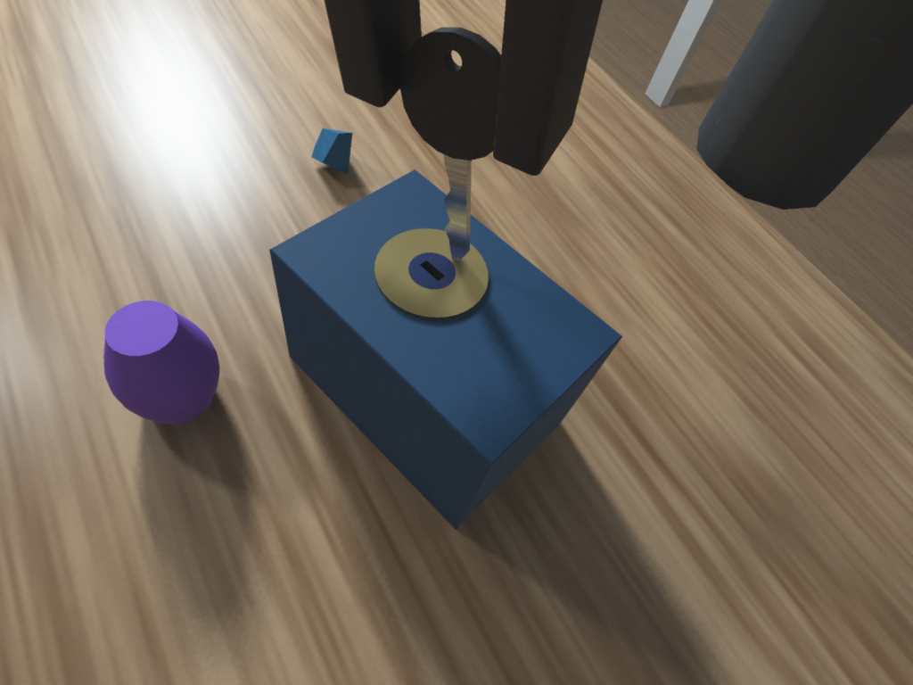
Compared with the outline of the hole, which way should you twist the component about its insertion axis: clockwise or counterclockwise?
Twist it clockwise.

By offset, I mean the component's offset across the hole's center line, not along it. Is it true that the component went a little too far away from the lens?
Yes

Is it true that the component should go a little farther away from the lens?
No

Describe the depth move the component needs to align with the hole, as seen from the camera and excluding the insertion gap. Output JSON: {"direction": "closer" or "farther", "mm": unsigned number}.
{"direction": "closer", "mm": 5.7}

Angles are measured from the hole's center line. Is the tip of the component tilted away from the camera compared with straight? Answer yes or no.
no

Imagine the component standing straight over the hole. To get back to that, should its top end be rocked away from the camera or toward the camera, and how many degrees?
Toward the camera, 8 degrees.

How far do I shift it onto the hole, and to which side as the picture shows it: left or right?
5.8 mm to the left

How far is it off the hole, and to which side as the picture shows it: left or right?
5.8 mm to the right

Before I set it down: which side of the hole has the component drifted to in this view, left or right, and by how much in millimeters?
Right, 5.8 millimeters

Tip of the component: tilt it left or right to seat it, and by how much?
Left by 10°

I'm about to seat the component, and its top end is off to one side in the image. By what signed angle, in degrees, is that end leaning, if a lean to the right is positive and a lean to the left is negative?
-10°

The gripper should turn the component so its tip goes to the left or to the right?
So the tip goes to the left.
